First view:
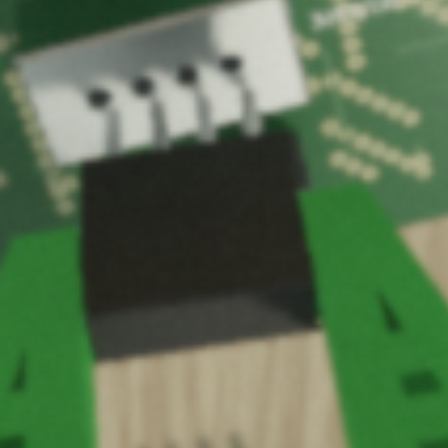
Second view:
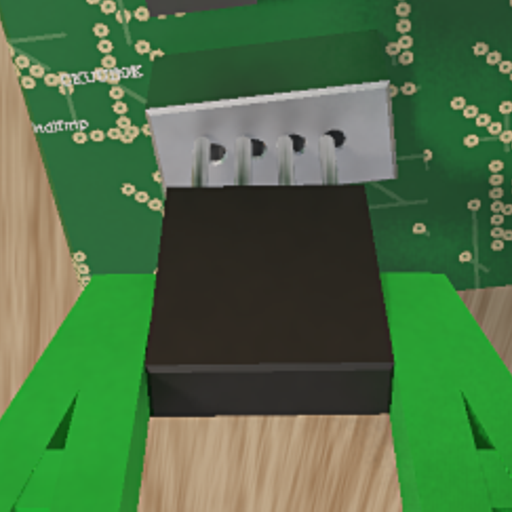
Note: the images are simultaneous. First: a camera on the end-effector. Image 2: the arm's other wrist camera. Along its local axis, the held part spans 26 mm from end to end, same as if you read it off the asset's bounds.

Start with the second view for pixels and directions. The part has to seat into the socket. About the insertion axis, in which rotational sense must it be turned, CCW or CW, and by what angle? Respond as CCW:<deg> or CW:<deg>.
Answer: CCW:7.2
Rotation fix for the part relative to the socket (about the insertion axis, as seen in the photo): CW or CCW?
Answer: CCW
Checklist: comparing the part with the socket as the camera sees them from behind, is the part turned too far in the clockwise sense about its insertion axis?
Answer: Yes
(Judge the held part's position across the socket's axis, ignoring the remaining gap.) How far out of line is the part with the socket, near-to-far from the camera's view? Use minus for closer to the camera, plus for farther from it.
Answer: -1 mm
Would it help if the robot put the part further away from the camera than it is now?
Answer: Yes
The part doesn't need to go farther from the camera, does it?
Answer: Yes, it does.
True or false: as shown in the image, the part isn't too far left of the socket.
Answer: False
